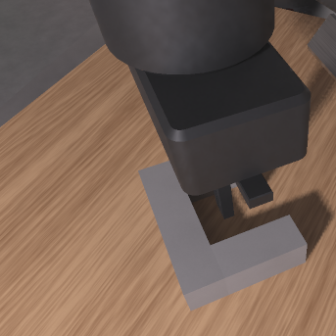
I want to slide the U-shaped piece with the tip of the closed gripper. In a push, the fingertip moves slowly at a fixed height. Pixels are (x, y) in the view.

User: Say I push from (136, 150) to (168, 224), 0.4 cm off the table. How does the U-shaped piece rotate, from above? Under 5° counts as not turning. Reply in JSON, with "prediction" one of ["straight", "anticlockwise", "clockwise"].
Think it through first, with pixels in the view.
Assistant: In the view, it goes mostly down.
The center of mass is at (209, 218). Projected to the push's height, it's at (210, 224).
The push's line passes left of the center of mass.
Pushing down, left of the center of mass, turns it counterclockwise.
Answer: {"prediction": "anticlockwise"}
